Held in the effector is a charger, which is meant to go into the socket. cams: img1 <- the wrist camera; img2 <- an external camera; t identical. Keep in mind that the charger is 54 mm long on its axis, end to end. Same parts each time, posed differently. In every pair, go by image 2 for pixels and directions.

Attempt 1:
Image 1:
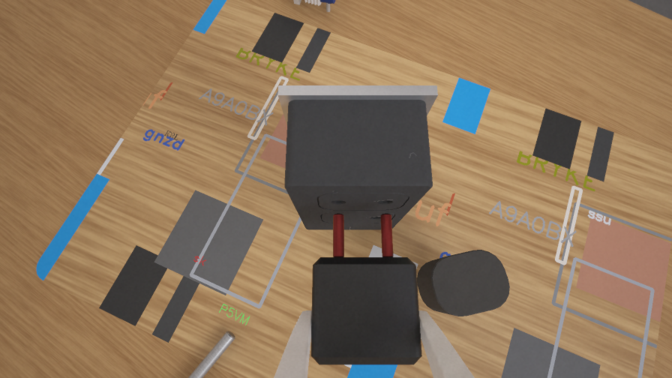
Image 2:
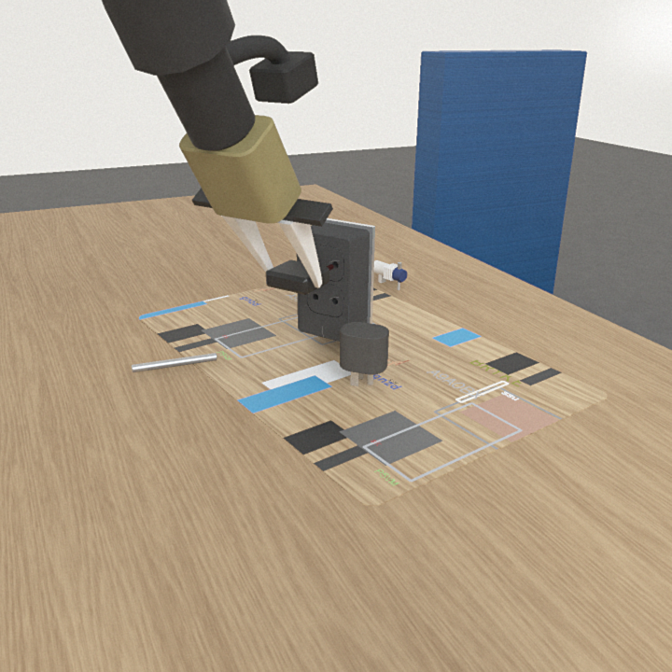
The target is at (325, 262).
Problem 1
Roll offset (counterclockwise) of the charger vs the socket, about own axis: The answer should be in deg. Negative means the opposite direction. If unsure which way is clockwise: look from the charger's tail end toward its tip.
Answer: 0
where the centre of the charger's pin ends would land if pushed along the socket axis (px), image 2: (325, 262)

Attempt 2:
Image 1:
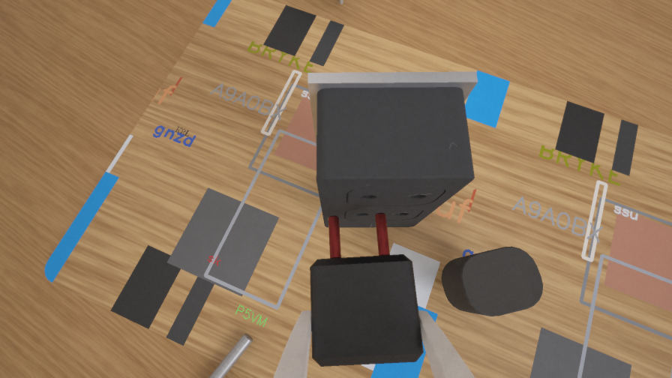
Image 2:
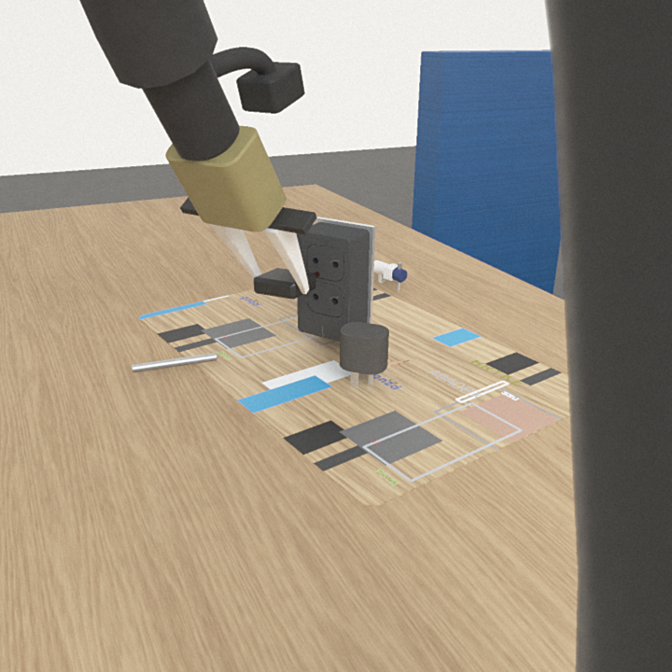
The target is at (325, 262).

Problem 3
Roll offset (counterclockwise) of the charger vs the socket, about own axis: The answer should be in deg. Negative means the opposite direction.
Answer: 2
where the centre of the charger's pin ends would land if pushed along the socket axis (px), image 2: (311, 270)

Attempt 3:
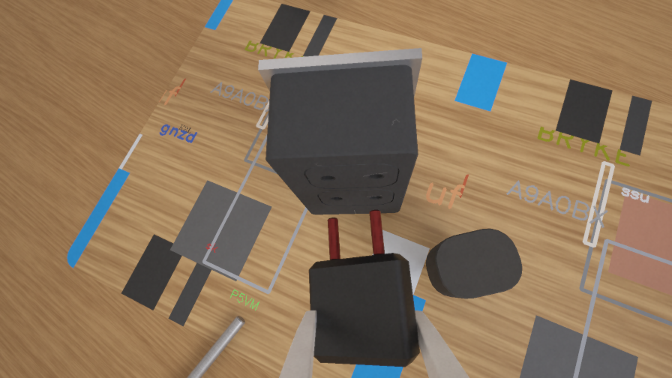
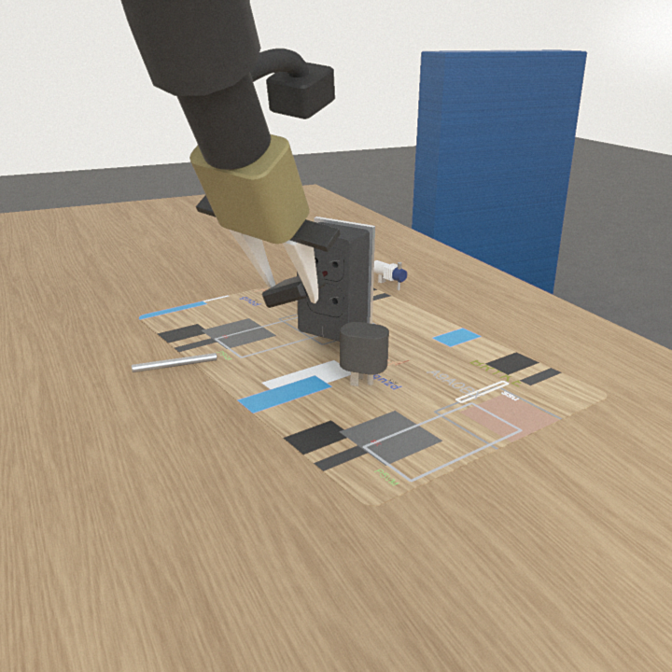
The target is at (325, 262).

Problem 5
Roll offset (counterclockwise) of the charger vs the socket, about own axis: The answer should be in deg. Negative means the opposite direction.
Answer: 23
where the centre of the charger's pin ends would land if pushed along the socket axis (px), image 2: (324, 271)
